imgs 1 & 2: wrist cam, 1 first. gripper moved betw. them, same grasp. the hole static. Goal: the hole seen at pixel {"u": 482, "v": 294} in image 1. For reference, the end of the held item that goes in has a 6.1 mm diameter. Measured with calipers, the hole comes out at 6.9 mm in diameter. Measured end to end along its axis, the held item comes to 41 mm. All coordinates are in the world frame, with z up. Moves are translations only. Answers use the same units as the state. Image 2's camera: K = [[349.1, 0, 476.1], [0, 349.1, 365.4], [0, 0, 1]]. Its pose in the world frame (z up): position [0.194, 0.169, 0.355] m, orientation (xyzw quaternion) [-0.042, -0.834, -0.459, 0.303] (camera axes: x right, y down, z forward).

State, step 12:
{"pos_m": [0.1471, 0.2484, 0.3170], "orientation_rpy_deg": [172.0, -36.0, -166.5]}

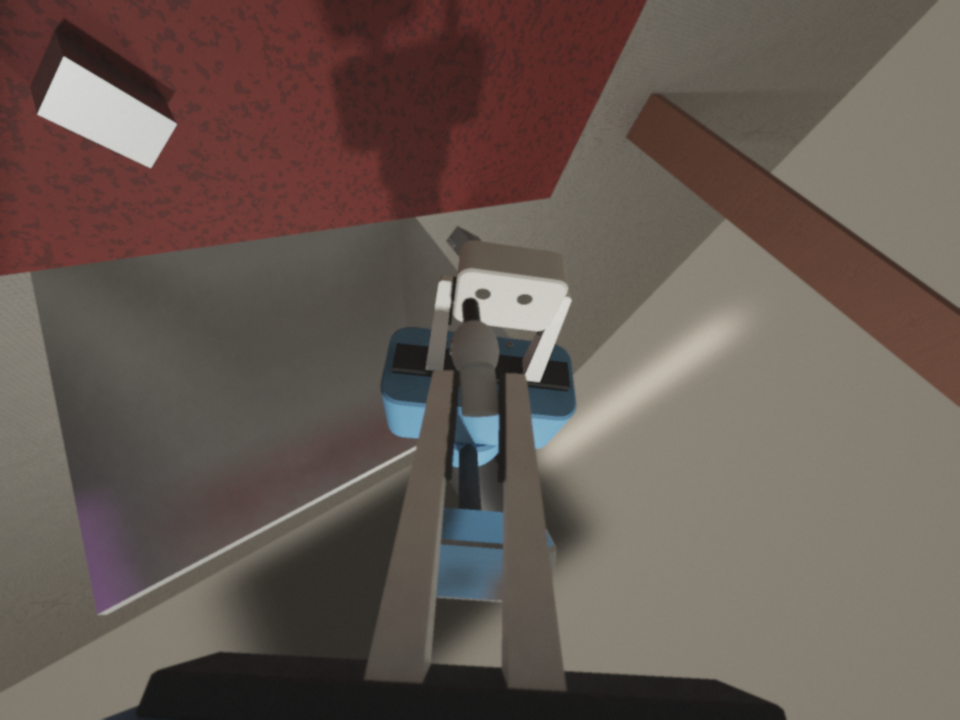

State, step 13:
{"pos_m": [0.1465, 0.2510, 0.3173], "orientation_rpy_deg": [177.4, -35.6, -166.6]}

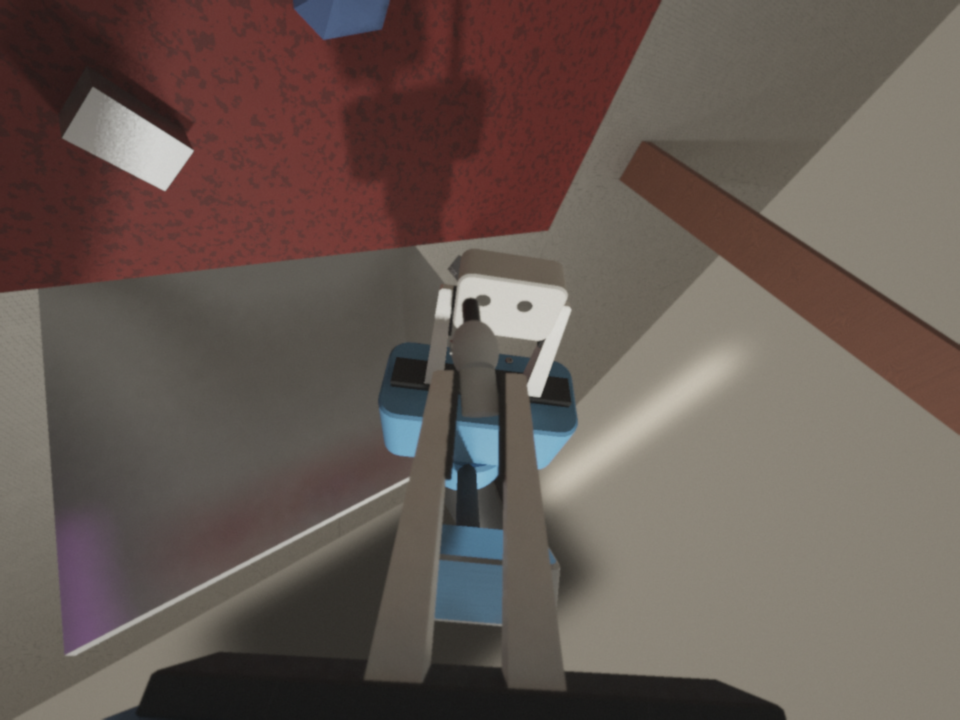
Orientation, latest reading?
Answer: [177.4, -35.6, -166.6]

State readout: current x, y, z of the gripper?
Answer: [0.1465, 0.2510, 0.3173]
